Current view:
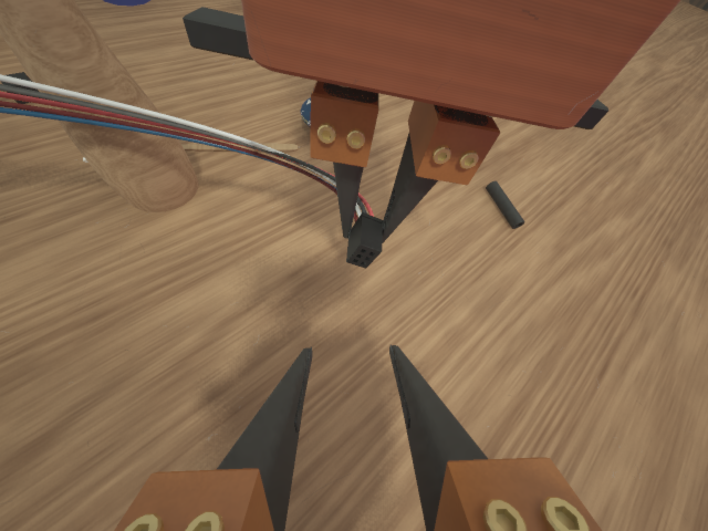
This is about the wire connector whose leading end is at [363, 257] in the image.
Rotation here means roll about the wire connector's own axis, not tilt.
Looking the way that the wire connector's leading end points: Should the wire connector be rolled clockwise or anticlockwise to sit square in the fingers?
clockwise
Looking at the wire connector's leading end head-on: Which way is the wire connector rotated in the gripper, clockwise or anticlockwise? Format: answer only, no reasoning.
clockwise
